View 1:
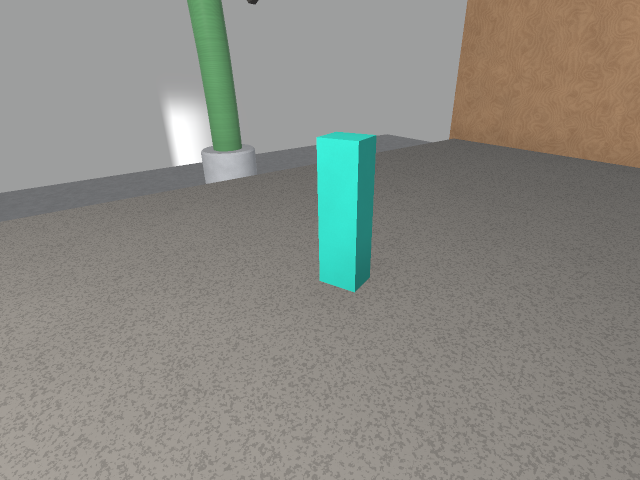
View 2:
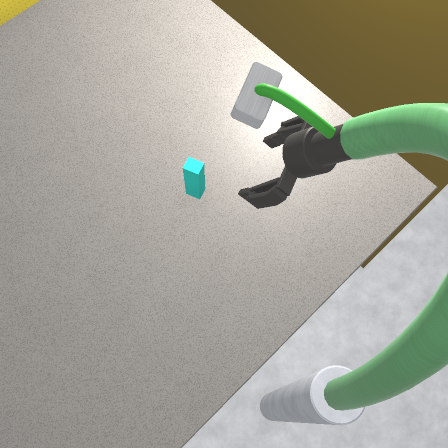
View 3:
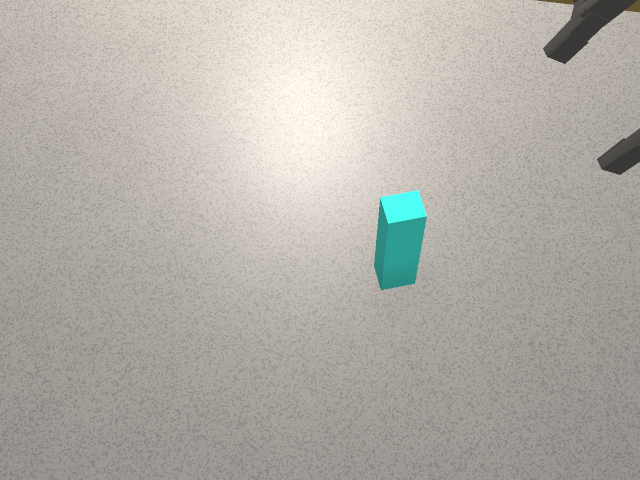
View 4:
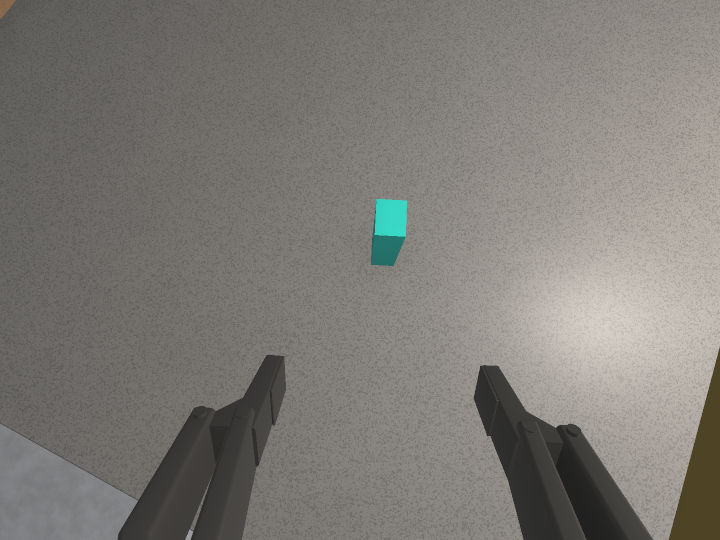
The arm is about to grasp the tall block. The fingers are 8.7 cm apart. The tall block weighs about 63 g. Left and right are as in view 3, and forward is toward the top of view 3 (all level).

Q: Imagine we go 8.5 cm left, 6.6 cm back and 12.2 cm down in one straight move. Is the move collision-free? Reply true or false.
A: false
